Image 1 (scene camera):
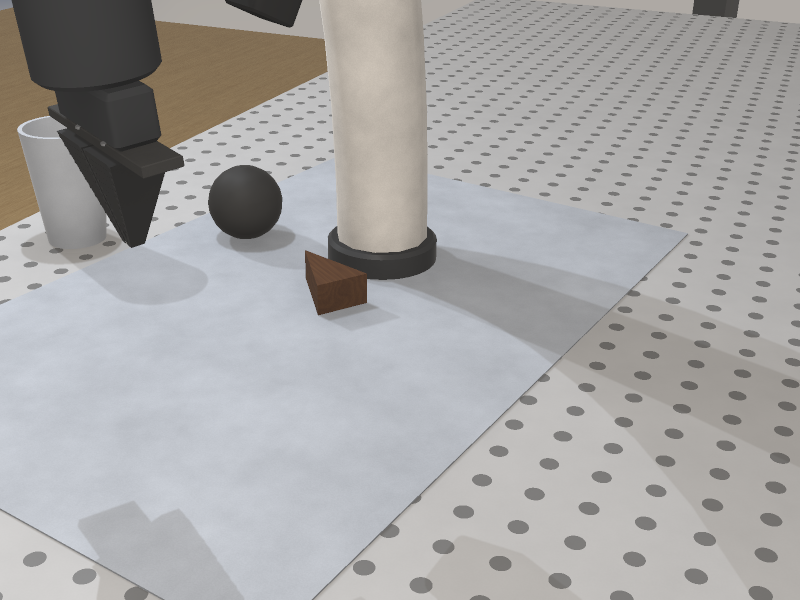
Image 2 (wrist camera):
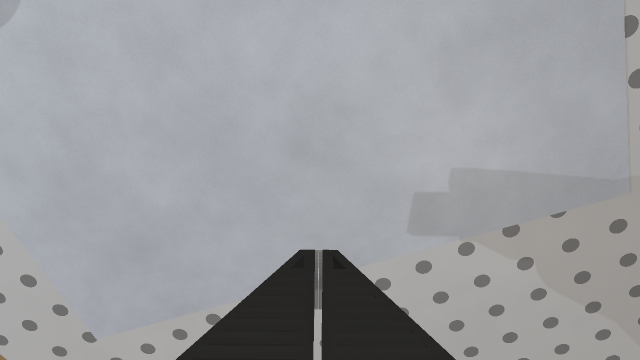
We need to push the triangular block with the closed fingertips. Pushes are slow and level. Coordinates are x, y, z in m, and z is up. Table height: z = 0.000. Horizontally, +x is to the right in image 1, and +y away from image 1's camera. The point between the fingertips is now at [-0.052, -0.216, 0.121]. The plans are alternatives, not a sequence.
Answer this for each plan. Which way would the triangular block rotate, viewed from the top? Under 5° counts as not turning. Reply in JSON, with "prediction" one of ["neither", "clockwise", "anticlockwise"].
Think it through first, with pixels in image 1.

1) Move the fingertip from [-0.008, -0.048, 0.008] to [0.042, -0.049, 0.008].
Center of mass: [329, 283]
Path: [263, 292] to [329, 293]
Looking along the push, its line passes 0.009 m right of the center of mass.
Pushing on the right turns it counterclockwise.
Answer: {"prediction": "anticlockwise"}

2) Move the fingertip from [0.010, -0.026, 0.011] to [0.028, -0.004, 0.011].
Center of mass: [329, 283]
Path: [288, 277] to [314, 265]
Looking along the push, its line passes 0.034 m left of the center of mass.
Pushing on the left turns it clockwise.
Answer: {"prediction": "clockwise"}

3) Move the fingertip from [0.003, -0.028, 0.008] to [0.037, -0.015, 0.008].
Center of mass: [329, 283]
Path: [279, 280] to [325, 274]
Looking along the push, its line passes 0.026 m left of the center of mass.
Pushing on the left turns it clockwise.
Answer: {"prediction": "clockwise"}
